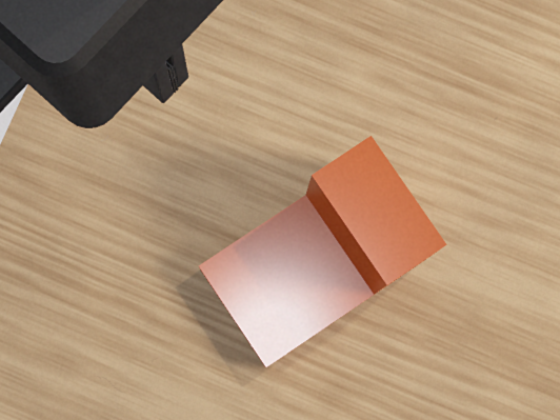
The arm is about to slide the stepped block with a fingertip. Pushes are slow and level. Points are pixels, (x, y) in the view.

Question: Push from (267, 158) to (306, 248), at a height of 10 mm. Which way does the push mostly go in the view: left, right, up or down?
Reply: down

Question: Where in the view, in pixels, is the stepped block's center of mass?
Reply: (341, 242)

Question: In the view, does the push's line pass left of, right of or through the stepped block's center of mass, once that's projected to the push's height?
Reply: Left of it

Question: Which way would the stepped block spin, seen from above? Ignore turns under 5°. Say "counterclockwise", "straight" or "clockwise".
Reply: counterclockwise
